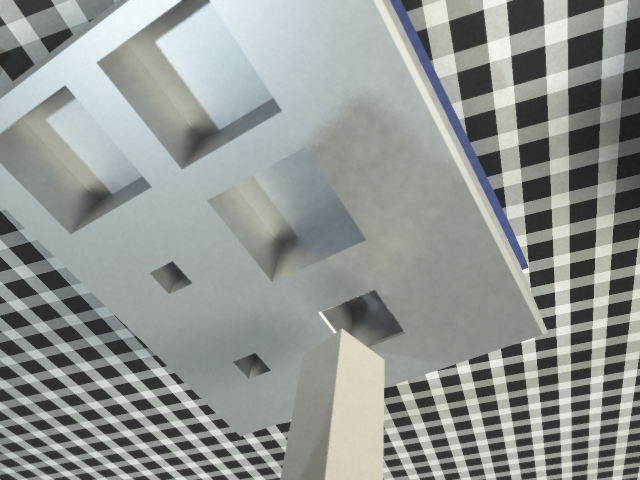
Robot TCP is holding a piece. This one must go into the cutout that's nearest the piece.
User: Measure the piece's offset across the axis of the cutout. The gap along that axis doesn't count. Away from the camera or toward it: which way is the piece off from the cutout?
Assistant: toward
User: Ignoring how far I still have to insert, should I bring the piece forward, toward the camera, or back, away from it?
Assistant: I should bring it back.
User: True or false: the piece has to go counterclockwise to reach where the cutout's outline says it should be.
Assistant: False.
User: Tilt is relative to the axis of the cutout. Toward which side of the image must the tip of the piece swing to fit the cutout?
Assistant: Left
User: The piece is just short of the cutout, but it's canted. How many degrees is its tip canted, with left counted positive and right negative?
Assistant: -2.1°
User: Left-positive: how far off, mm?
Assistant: 3.9 mm
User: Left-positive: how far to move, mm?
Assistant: -3.9 mm
